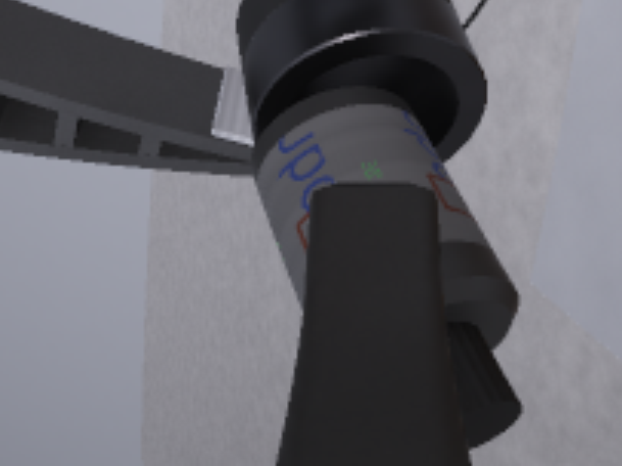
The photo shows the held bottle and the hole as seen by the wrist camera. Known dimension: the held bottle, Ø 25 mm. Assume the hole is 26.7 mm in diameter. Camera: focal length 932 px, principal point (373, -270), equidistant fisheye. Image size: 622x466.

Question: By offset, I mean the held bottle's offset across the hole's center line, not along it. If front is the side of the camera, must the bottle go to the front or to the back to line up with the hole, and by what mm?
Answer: To the back, 1 mm.
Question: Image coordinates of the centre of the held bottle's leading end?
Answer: (330, 139)
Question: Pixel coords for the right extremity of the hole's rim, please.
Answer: (458, 96)
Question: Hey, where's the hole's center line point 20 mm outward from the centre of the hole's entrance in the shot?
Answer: (404, 222)
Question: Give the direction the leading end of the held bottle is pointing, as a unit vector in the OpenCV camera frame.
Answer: [-0.34, -0.36, 0.87]
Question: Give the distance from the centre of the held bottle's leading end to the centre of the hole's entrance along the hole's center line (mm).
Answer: 3 mm
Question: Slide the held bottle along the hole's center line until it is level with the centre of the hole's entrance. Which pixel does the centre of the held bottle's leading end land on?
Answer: (327, 126)
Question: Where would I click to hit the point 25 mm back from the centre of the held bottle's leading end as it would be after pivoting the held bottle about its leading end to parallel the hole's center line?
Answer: (366, 276)
